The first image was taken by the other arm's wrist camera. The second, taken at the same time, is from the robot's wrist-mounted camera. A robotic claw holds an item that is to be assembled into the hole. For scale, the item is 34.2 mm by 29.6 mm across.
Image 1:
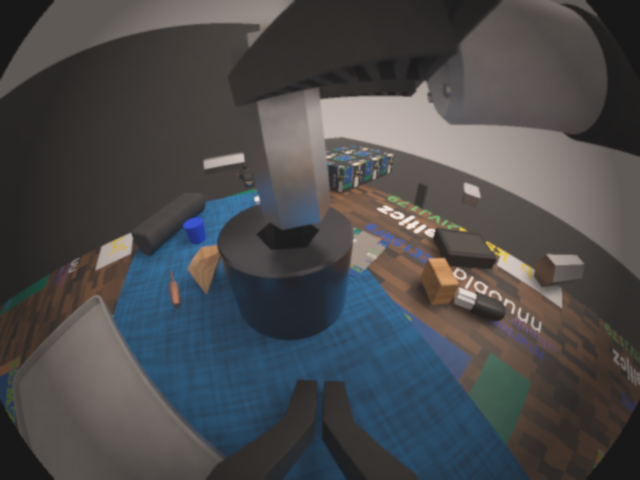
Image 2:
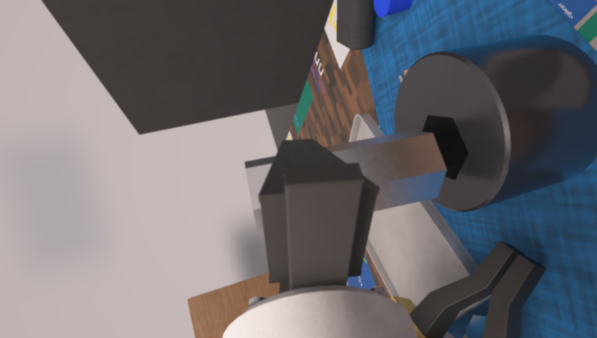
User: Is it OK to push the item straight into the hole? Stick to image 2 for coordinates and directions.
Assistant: No. Tilt the item's tail end 4° down in the image and 6° closer to the camera, pivoting on its tip. Twist it 3° clockwise, as seen from its tail end. Move the item 5.4 mm up in the image and 4.1 mm farther from the camera. Then slide it straight in.
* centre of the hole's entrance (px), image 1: (287, 232)
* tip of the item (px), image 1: (297, 211)
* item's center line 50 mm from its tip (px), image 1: (280, 108)
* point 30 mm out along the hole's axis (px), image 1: (284, 179)
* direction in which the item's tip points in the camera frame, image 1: [0.11, 0.82, 0.56]
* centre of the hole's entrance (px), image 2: (441, 146)
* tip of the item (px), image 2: (424, 162)
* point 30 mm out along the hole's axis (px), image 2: (387, 161)
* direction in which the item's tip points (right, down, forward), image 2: [0.97, -0.19, 0.14]
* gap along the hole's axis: 14.0 mm
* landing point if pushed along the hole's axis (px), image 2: (449, 156)
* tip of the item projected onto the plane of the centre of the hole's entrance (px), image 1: (298, 235)

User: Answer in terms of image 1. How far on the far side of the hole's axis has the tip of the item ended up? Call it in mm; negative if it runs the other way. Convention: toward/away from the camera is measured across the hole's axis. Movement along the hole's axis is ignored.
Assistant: -3.6

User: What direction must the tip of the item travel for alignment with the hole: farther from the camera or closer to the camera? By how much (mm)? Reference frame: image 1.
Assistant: farther, 3.6 mm

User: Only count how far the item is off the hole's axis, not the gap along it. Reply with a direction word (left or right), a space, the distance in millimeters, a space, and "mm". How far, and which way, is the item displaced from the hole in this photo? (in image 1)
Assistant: right 5.7 mm
